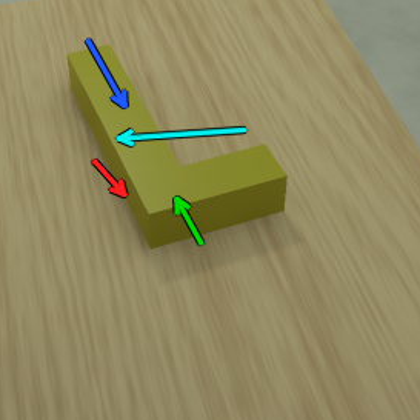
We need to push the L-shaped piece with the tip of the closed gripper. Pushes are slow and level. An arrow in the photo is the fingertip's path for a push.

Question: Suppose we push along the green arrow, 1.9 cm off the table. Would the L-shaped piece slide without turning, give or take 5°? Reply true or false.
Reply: true
